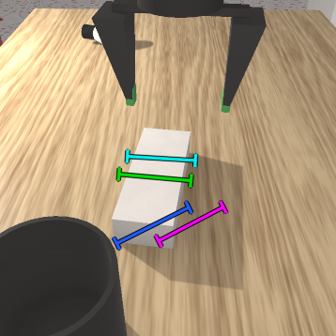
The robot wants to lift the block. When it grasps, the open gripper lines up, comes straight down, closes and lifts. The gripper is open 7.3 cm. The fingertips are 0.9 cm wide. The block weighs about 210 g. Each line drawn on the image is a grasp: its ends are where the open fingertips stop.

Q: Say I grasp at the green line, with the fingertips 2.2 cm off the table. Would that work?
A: Yes
